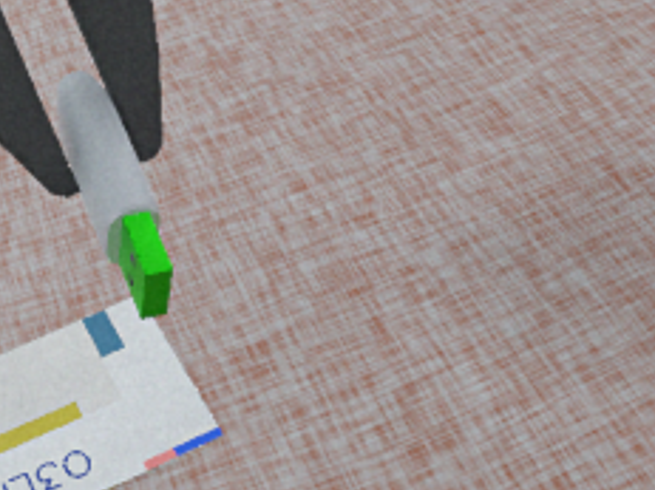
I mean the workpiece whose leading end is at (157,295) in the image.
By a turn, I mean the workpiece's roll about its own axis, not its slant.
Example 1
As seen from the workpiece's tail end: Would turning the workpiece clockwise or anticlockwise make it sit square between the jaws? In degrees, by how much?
13 degrees clockwise
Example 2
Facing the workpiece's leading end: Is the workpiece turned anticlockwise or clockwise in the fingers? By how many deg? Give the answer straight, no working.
13 degrees clockwise
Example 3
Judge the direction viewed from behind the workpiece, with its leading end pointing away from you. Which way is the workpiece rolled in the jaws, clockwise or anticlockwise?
Anticlockwise
